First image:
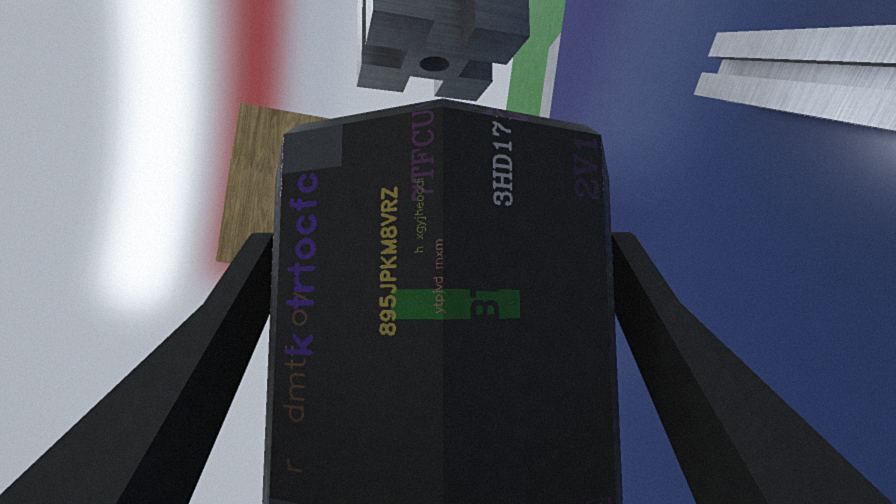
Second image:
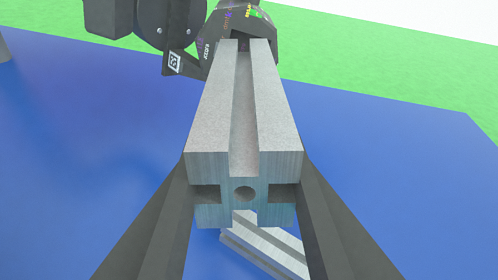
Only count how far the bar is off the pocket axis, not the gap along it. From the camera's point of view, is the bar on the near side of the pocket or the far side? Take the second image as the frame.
The near side.
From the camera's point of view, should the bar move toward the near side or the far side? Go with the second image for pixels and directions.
Toward the far side.
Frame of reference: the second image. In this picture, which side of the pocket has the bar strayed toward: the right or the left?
It has strayed toward the left.
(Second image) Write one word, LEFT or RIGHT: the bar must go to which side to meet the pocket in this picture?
RIGHT
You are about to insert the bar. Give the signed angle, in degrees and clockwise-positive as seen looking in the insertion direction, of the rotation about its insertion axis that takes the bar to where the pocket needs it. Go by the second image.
+16°
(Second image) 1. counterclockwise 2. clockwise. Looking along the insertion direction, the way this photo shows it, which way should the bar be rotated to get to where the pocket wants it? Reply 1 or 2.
2
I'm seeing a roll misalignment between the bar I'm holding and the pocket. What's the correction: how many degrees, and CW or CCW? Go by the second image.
16° CW
